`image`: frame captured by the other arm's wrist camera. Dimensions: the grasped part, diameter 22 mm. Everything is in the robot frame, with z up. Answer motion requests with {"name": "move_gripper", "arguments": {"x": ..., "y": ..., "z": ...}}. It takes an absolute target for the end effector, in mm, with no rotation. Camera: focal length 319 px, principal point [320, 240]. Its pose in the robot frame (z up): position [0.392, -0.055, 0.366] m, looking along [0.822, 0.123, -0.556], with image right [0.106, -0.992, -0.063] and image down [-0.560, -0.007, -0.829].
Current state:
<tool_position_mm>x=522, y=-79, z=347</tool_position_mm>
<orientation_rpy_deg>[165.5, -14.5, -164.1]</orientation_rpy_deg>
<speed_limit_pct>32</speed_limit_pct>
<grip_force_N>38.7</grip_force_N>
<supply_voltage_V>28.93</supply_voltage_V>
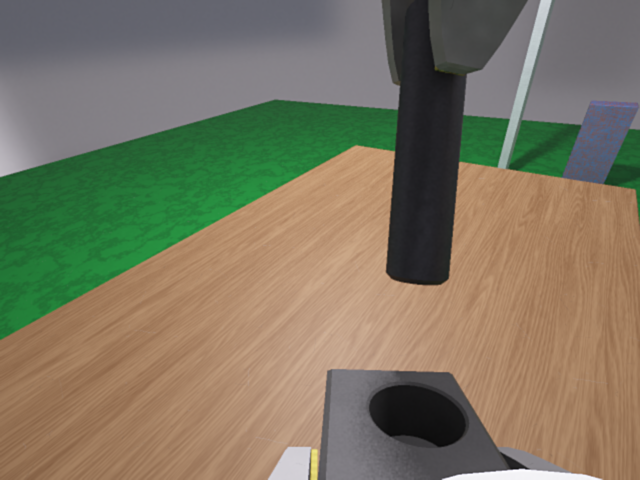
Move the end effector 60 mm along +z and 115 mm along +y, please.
{"name": "move_gripper", "arguments": {"x": 522, "y": 36, "z": 407}}
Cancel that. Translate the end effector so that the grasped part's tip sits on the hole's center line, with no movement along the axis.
{"name": "move_gripper", "arguments": {"x": 497, "y": -75, "z": 359}}
